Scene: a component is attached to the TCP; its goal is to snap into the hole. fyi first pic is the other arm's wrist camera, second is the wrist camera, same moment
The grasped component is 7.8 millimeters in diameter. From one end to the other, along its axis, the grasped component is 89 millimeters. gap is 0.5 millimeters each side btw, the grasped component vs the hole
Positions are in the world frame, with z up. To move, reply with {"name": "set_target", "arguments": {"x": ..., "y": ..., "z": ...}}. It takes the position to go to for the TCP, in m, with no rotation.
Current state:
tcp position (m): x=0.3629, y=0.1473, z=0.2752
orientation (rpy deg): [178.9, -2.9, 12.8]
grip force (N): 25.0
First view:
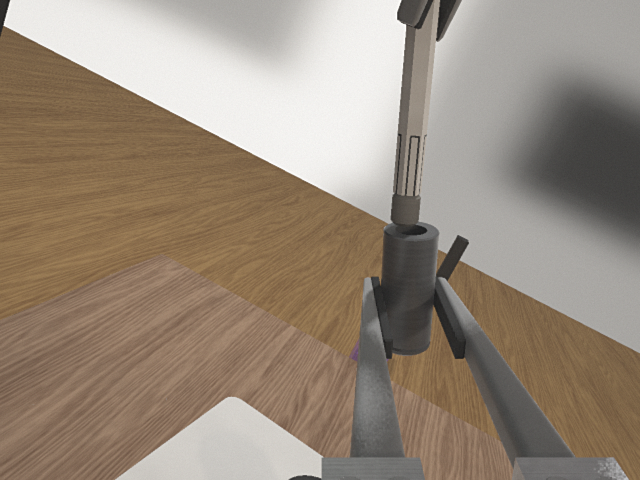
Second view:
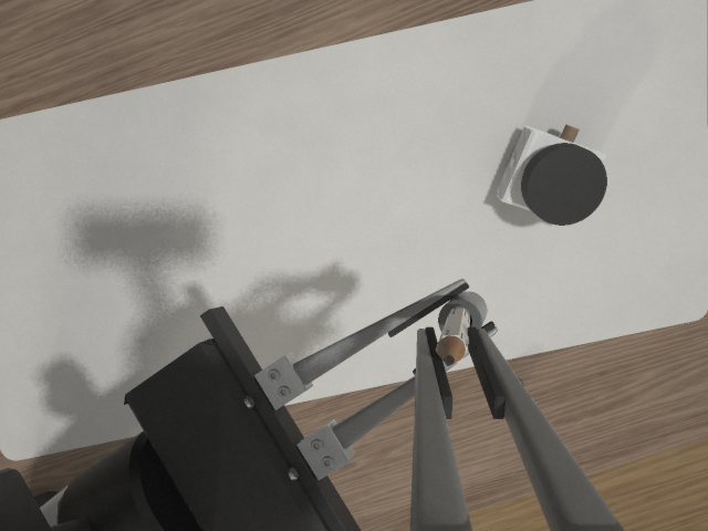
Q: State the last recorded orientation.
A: [178.9, -2.9, 12.8]
